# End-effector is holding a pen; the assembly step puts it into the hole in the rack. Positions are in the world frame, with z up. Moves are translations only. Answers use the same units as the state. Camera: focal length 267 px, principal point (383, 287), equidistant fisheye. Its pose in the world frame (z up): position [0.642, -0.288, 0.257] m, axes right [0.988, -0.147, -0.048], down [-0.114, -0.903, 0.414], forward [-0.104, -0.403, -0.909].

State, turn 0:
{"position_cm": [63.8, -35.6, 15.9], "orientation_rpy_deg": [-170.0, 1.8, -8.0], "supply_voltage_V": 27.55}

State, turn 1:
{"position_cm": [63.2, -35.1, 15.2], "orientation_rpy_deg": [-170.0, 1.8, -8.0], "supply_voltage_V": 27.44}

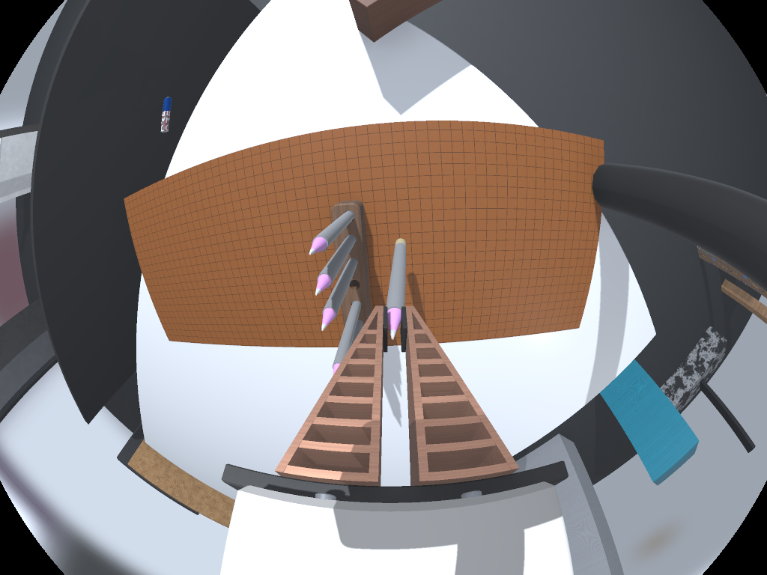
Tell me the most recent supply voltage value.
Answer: 27.44 V
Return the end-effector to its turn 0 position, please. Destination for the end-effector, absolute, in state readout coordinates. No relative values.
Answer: [63.8, -35.6, 15.9]
